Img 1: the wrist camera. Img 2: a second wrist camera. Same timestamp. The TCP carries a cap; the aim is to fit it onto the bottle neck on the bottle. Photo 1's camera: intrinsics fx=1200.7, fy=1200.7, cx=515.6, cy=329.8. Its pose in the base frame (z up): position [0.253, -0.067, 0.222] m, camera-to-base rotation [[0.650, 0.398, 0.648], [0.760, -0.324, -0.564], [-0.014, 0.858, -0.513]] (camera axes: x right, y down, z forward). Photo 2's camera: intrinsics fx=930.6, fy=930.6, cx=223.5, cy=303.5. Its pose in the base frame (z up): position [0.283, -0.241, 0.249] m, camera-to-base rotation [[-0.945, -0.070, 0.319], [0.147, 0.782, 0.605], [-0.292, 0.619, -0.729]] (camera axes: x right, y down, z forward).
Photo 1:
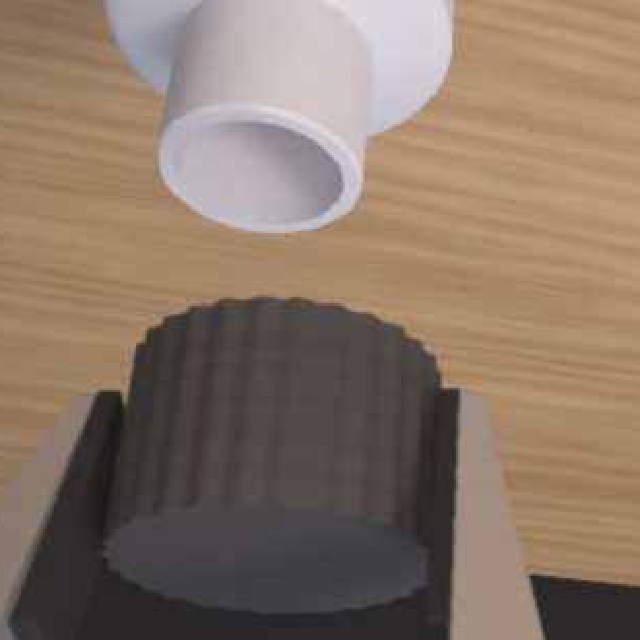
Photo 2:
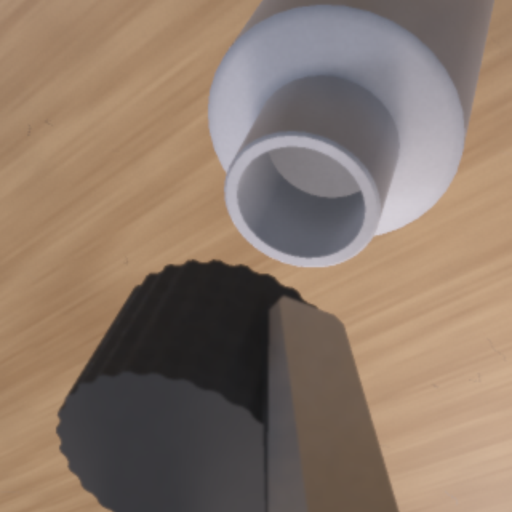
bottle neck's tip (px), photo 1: (259, 175)
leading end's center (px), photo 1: (290, 375)
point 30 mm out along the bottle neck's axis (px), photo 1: (224, 399)
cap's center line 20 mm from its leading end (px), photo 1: (273, 556)
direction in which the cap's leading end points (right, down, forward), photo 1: [-0.01, -0.86, 0.50]
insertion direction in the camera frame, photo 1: [0.01, -0.86, 0.51]
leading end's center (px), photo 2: (232, 354)
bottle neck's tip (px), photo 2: (299, 204)
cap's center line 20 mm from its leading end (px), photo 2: (180, 465)
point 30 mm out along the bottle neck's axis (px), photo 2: (245, 331)
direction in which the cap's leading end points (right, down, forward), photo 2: [0.31, -0.63, 0.71]
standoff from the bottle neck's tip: 28 mm
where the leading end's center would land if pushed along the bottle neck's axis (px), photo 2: (282, 238)
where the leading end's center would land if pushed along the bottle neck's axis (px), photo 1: (316, 168)
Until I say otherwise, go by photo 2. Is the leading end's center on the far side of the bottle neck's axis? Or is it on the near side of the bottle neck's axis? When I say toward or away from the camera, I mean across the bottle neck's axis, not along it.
far side
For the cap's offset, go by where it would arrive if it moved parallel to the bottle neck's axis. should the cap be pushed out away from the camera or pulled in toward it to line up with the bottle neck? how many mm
pulled in toward the camera, 7 mm
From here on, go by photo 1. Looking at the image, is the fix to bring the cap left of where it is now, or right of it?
The fix is to bring it left.
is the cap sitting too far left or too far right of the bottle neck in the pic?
too far right
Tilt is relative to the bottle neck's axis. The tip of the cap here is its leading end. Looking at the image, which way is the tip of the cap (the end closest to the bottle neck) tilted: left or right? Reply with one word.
left
